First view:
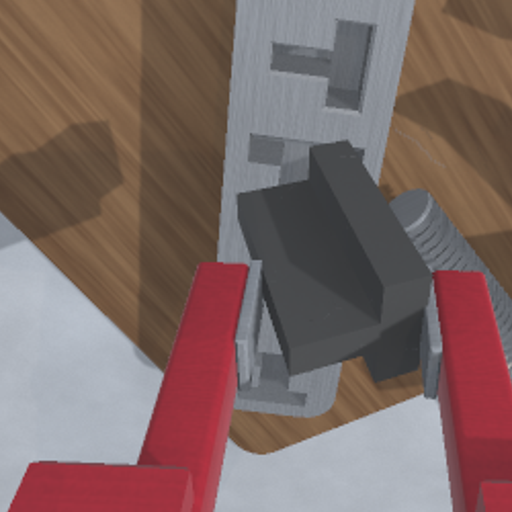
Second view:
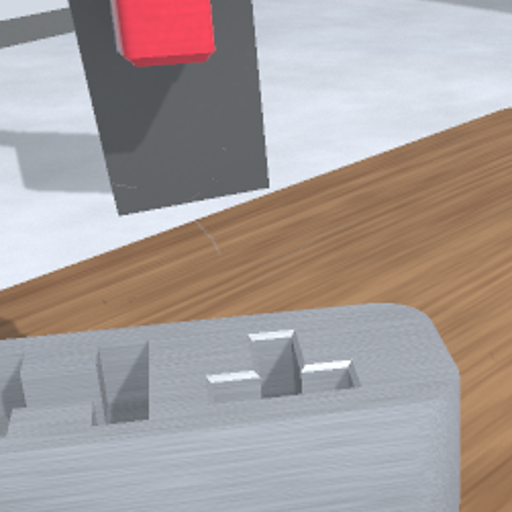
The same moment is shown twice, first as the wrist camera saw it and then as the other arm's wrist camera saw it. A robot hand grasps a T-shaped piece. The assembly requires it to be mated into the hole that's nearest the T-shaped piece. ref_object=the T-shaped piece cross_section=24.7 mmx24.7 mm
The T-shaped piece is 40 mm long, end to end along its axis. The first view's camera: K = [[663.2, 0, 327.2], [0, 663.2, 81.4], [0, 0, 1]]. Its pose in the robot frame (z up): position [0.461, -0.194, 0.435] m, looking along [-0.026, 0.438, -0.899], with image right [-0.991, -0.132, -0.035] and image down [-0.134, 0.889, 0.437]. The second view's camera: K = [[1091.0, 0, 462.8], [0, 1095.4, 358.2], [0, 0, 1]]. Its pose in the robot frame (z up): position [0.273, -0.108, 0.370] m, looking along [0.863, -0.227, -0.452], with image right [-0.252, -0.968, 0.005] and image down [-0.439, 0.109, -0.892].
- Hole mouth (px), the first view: (318, 65)
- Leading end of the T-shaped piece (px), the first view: (292, 195)
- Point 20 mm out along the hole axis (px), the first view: (314, 100)
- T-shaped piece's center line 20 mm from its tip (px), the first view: (322, 260)
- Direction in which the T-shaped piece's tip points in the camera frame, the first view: [-0.33, -0.49, 0.81]
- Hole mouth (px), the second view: (278, 362)
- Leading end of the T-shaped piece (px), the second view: (180, 156)
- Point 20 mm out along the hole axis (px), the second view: (270, 263)
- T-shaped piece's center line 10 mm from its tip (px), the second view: (172, 107)
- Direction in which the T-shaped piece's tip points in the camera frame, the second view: [-0.06, 0.66, 0.75]
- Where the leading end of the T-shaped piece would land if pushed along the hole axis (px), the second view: (204, 365)
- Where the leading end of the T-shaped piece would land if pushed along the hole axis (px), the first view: (304, 108)
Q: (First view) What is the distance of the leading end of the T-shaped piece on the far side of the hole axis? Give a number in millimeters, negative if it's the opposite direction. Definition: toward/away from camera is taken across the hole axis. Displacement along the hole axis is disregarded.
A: +13.5
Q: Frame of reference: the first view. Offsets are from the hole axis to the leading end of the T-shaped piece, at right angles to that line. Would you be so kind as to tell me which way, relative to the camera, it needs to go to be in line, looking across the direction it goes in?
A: Toward the camera
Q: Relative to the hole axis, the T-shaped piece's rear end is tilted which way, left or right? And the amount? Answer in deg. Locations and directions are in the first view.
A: Right, 22 degrees
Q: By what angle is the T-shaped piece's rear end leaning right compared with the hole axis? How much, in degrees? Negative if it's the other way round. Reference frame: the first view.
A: +22
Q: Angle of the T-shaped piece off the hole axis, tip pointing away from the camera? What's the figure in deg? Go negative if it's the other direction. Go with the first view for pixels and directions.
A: -3
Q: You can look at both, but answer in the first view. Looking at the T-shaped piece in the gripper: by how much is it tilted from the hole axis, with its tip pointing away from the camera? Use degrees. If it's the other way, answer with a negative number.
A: -3
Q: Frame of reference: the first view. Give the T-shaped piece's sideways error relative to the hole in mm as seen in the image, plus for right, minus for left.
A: -2.1 mm
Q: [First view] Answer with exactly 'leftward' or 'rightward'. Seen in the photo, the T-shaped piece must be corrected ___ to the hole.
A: rightward
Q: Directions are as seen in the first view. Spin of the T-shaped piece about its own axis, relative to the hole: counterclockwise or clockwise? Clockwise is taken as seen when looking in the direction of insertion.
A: Counterclockwise
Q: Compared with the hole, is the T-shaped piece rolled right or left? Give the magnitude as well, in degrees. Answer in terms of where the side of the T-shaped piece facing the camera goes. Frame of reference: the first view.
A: Left, 7 degrees
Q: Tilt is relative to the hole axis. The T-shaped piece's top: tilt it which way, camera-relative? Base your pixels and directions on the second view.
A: Away from the camera.
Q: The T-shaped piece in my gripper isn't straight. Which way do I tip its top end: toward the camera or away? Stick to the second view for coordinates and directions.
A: Away from the camera.
